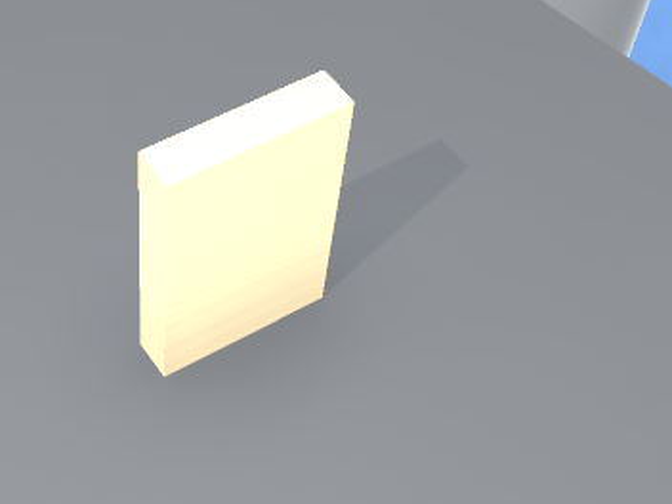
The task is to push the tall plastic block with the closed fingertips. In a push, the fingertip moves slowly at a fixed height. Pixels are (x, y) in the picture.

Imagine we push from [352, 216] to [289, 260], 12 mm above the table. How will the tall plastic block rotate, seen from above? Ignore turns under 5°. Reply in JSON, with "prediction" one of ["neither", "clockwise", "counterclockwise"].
{"prediction": "neither"}
